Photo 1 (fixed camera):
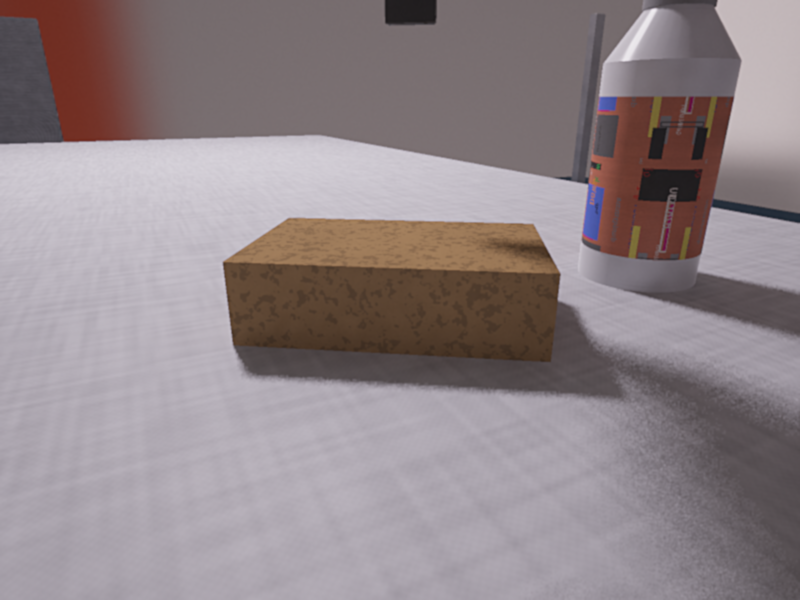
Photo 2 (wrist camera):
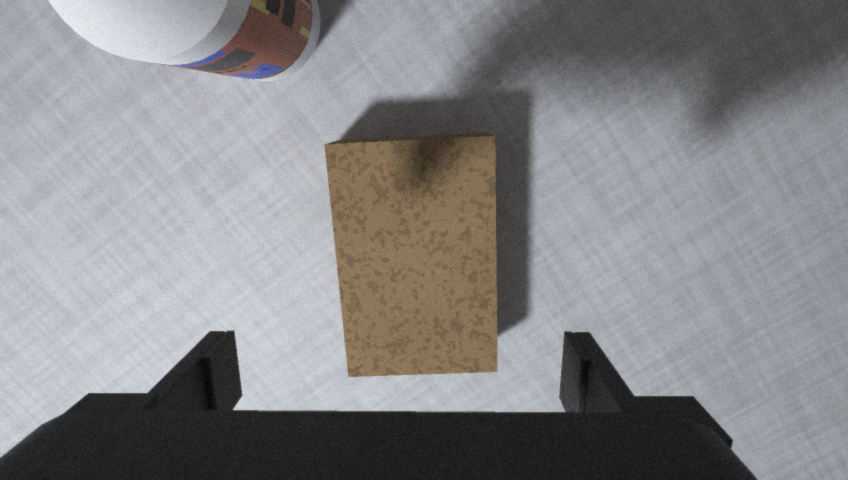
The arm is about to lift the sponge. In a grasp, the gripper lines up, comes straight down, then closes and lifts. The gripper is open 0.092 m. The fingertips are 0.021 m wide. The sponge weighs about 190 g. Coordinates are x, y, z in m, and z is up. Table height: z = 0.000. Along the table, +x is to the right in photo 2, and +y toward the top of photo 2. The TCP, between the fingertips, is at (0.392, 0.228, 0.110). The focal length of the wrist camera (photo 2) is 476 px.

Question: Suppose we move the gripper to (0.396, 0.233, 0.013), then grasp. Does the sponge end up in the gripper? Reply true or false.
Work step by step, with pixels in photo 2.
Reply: Open fingertips: (324, 249) and (516, 249)
Their height above the table: 0.013 m
Way in: clear.
The fingers overlap it by 0.017 m from their tips.
Width at the pads: 0.071 m
Once gripped, the pads press on it head-on.
Weight: about 190 g
Center of mass: (417, 255), 0.003 m horizontally from the middle of where it's gripped
The pads can hold that.
Answer: true

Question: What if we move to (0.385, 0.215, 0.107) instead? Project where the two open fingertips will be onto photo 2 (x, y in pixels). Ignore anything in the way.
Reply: (222, 395) and (529, 397)

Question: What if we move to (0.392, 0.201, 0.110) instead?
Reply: (248, 443) and (554, 445)

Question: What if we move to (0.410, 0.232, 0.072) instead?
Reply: (328, 297) and (583, 298)

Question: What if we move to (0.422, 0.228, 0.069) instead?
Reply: (363, 306) and (614, 307)

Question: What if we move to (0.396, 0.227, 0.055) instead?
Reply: (302, 295) and (533, 295)

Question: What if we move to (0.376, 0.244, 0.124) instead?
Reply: (145, 334) and (512, 335)

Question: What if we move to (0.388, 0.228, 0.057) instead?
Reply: (281, 294) and (515, 294)

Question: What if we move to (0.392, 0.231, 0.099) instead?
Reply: (252, 335) and (552, 336)
